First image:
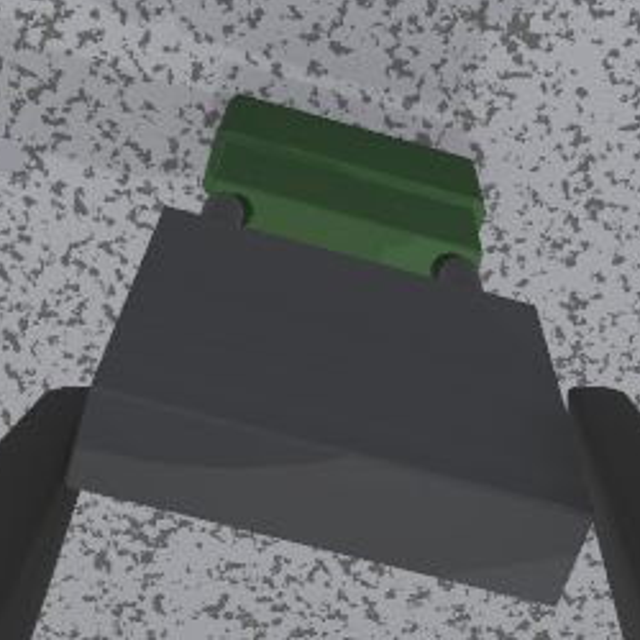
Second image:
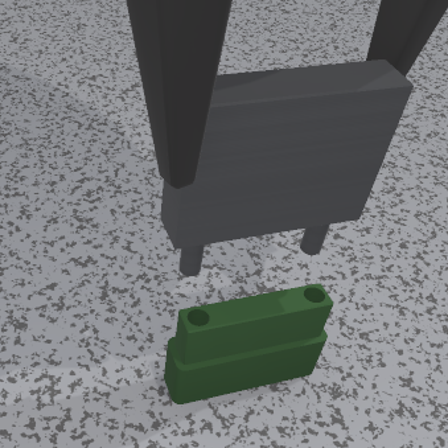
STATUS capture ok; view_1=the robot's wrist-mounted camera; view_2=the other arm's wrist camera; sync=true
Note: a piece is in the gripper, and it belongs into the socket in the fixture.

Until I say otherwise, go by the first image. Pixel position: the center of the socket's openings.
[342, 240]
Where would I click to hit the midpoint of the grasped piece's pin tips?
[342, 240]
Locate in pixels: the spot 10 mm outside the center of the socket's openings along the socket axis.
[340, 274]
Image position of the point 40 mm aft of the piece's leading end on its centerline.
[333, 434]
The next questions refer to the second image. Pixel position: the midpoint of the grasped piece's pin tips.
[251, 259]
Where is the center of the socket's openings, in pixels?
[257, 305]
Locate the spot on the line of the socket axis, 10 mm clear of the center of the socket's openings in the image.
[264, 280]
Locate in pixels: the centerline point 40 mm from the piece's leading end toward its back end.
[284, 123]
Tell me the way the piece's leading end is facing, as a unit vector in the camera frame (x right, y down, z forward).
[-0.06, 0.66, 0.75]
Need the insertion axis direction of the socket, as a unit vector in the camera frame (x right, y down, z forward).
[-0.05, 0.66, 0.75]
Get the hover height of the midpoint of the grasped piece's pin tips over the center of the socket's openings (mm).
11.9 mm
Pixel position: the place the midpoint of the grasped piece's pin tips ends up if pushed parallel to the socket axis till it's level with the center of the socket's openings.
[243, 290]
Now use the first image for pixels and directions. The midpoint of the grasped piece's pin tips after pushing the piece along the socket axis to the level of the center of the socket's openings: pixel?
[344, 202]
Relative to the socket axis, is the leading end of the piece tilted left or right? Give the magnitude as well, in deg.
0 deg
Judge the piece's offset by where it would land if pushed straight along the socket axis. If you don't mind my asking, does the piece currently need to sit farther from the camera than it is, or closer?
farther
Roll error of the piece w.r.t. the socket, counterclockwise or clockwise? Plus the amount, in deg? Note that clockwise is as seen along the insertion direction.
0 deg
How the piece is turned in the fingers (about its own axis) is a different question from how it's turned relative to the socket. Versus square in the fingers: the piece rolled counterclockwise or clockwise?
clockwise
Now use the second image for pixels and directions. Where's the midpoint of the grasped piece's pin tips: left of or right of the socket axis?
left
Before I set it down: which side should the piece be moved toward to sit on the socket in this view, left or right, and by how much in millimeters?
Right, 4.8 millimeters
